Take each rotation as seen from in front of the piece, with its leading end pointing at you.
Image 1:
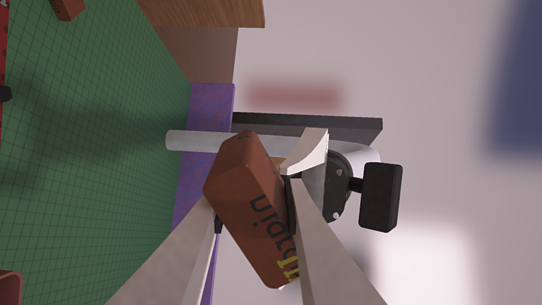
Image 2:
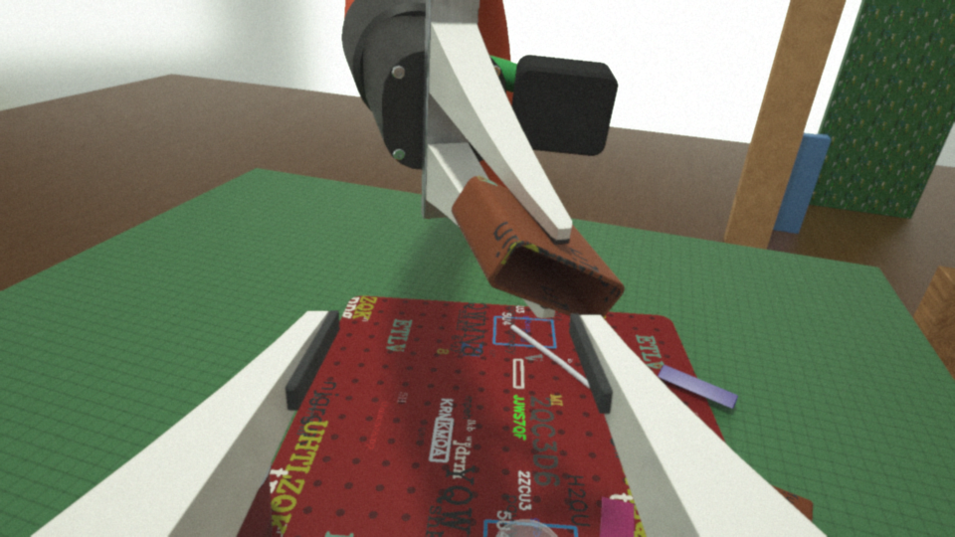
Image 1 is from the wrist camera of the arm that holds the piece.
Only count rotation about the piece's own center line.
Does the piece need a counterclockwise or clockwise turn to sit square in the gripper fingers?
counterclockwise
